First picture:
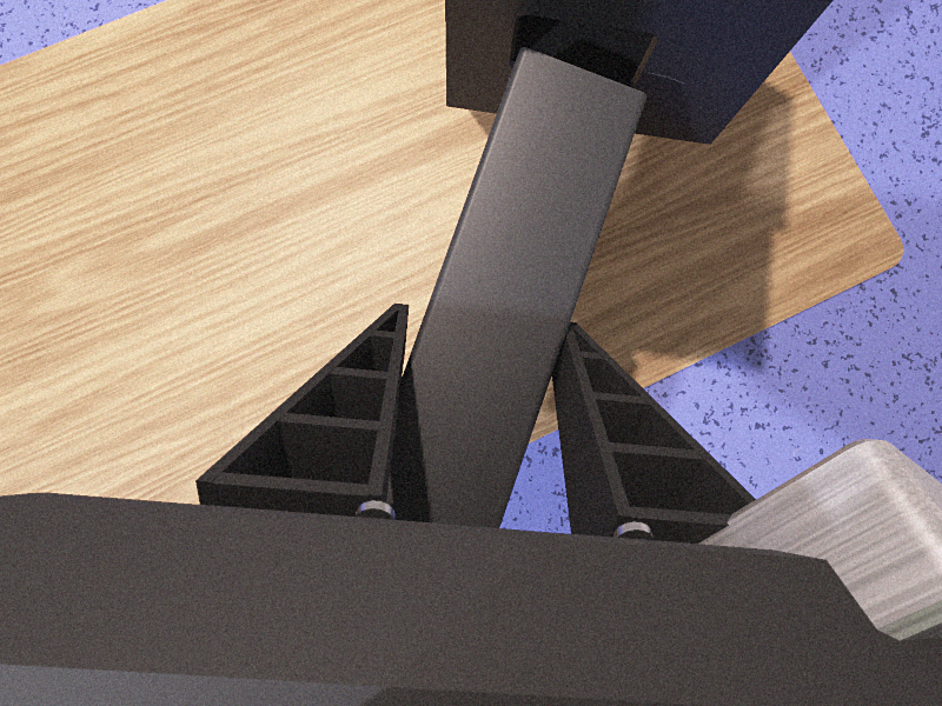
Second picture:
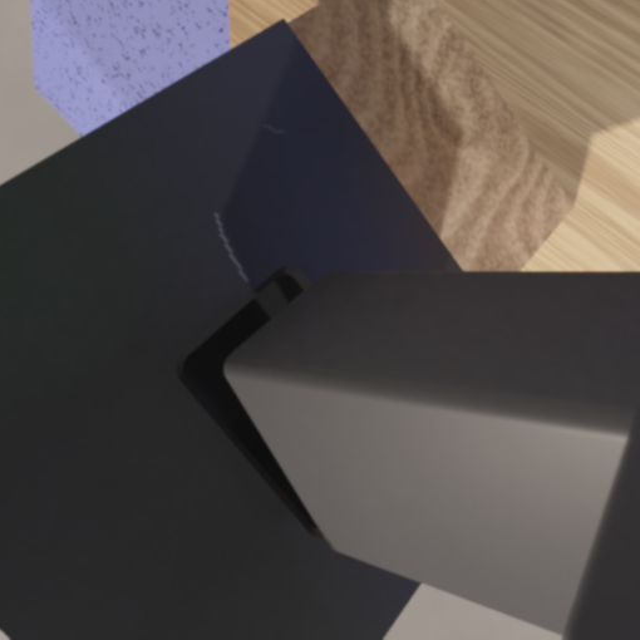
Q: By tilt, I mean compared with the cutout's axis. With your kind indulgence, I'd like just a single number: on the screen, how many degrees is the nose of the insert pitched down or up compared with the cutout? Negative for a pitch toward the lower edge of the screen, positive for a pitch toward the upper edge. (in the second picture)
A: +4°
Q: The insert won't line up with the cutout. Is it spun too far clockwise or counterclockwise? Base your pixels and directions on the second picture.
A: It's spun 4° too far clockwise.
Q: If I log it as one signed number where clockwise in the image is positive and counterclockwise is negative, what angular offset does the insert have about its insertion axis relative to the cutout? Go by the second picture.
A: 4°
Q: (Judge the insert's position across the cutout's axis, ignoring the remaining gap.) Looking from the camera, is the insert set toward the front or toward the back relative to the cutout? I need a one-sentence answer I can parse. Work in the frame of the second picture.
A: It is set toward the front.
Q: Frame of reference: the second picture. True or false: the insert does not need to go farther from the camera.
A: False
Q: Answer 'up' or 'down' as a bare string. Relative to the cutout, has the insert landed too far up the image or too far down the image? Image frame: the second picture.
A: down
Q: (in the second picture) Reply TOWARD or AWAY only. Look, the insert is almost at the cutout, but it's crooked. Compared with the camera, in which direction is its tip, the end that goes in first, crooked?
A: TOWARD
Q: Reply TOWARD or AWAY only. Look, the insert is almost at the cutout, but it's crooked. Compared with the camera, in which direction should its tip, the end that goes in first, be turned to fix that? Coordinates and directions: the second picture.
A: AWAY
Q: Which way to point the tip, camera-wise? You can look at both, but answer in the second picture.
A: Away from the camera.
